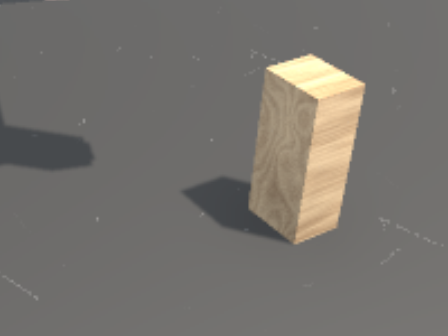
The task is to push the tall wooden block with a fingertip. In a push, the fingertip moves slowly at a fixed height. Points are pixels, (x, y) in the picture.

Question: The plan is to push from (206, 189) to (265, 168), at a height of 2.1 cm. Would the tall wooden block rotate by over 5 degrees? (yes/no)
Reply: yes
